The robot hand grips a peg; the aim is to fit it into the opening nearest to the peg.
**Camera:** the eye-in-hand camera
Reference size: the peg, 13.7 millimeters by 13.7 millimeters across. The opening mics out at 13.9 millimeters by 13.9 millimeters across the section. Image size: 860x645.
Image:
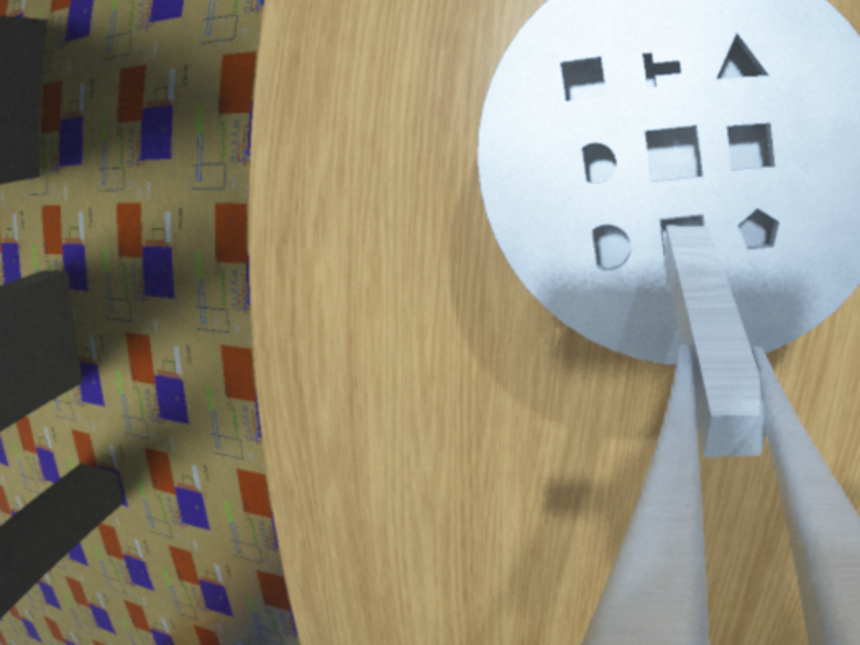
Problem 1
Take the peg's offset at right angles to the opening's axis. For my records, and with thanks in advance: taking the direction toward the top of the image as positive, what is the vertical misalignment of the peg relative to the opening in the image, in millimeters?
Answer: -1 mm

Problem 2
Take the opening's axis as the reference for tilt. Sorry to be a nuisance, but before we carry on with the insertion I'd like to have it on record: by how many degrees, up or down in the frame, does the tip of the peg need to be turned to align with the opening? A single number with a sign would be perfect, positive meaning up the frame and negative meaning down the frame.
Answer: -21.6°

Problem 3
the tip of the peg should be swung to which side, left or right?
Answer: right

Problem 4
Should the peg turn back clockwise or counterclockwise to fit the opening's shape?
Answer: counterclockwise

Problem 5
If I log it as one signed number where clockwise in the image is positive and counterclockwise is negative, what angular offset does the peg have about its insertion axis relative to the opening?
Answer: 8.7°

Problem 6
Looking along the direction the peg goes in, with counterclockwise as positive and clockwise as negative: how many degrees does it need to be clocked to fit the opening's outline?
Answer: 8.7°
